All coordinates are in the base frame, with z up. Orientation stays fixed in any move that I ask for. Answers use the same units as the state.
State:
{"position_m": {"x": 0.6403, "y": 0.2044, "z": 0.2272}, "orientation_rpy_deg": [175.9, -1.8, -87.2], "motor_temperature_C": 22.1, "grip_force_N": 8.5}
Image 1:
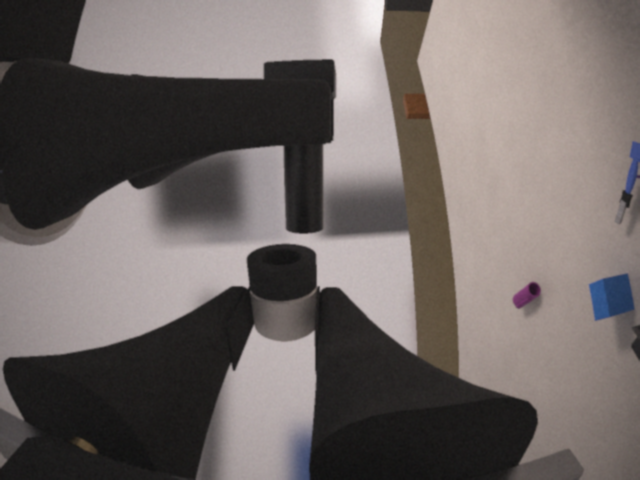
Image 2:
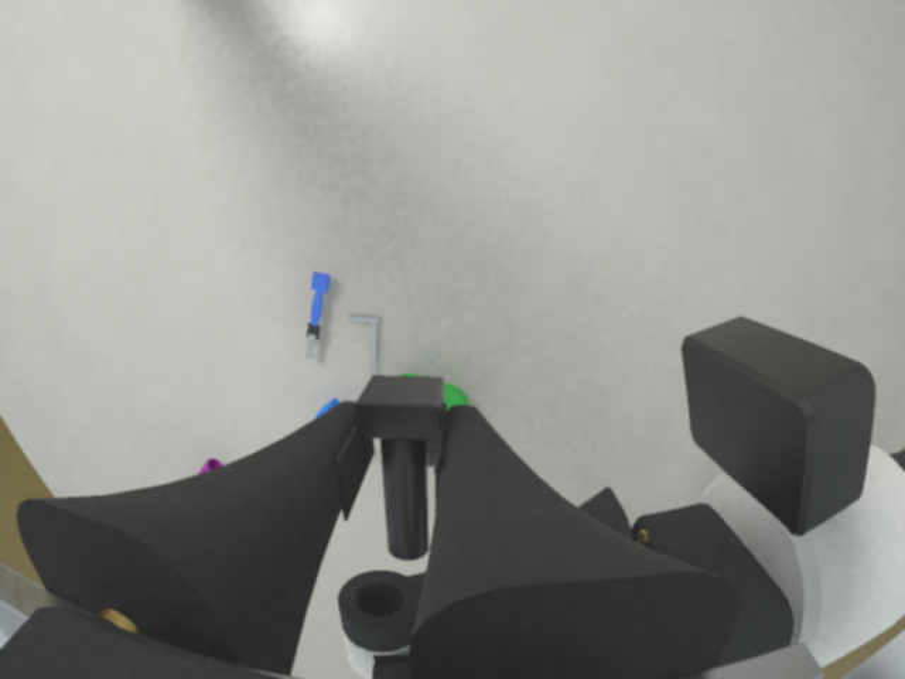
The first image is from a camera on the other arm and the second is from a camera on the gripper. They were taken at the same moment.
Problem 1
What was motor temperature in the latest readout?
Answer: 22.1 C
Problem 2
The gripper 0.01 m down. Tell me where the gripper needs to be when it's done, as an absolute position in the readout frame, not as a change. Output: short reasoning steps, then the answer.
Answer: Now at {"x": 0.6403, "y": 0.2044, "z": 0.2272}
Move by {"x": 0.0000, "y": 0.0000, "z": -0.0100}
x: 0.6403 + 0.0000 = 0.6403
y: 0.2044 + 0.0000 = 0.2044
z: 0.2272 - 0.0100 = 0.2172
=> {"x": 0.6403, "y": 0.2044, "z": 0.2172}
